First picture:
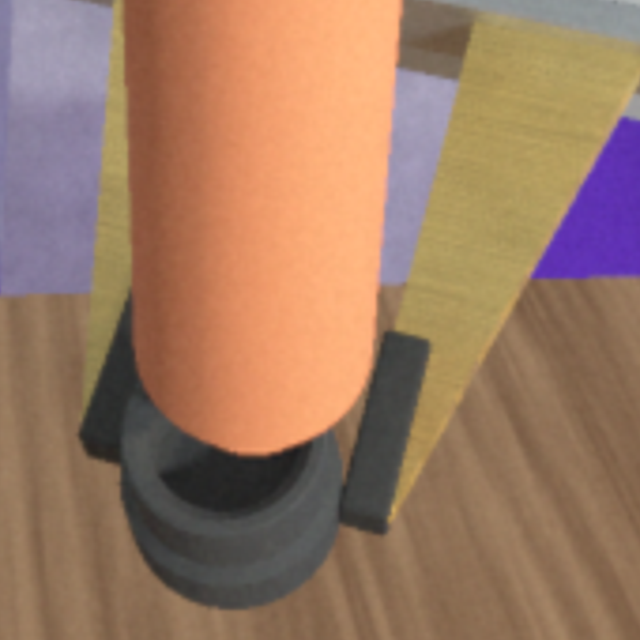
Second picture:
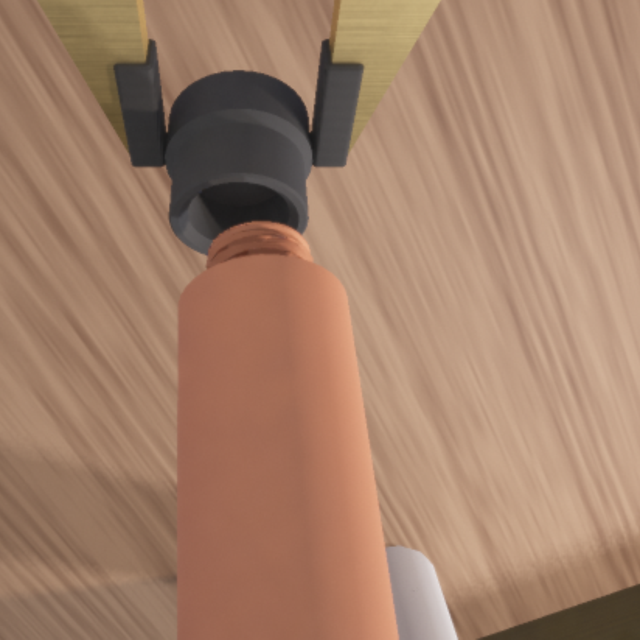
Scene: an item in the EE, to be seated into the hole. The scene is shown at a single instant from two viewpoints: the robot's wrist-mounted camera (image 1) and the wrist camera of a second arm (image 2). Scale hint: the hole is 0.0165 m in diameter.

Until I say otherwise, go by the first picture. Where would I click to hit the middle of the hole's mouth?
(223, 432)
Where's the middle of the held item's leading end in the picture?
(252, 387)
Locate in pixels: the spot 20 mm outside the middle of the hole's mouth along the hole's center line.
(210, 356)
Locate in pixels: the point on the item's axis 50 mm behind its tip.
(259, 95)
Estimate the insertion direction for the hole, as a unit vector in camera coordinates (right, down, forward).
[0.04, 0.56, 0.83]
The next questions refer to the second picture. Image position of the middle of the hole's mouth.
(238, 222)
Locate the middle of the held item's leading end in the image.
(258, 254)
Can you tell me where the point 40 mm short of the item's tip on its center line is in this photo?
(279, 540)
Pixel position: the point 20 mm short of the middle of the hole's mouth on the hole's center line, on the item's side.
(238, 333)
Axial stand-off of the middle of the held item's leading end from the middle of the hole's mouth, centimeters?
0.82 cm
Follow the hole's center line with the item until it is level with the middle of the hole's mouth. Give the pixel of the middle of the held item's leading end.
(257, 212)
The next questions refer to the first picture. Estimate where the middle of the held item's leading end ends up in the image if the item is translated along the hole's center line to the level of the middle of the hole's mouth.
(256, 417)
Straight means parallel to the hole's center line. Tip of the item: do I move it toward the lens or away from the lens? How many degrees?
Away from the lens, 4°
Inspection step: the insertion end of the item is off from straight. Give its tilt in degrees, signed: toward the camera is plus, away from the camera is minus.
4°
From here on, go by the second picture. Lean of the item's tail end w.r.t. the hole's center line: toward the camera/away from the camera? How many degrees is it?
Toward, 5 degrees
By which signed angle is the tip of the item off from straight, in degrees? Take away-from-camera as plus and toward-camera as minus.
+5°
